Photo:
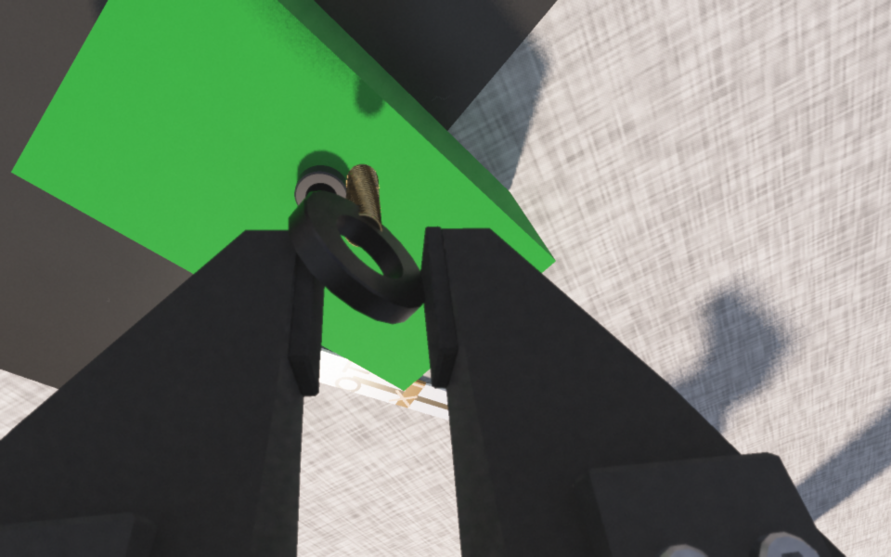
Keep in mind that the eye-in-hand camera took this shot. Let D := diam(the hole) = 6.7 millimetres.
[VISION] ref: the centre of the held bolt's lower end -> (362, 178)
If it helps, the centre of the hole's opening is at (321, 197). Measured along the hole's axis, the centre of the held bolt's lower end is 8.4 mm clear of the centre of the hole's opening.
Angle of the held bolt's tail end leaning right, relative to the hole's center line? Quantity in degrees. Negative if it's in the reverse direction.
0
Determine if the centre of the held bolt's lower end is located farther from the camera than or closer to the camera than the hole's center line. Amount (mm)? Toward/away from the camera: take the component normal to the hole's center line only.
closer, 9.0 mm
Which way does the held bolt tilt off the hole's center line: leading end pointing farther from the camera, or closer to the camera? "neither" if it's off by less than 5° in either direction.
neither
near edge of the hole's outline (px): (323, 182)
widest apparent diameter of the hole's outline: 33 px
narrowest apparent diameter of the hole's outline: 28 px
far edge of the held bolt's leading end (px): (360, 192)
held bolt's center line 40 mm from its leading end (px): (362, 297)
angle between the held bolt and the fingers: 21°
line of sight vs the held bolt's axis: 21°
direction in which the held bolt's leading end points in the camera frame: [-0.15, -0.54, 0.83]
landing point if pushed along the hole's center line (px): (363, 163)
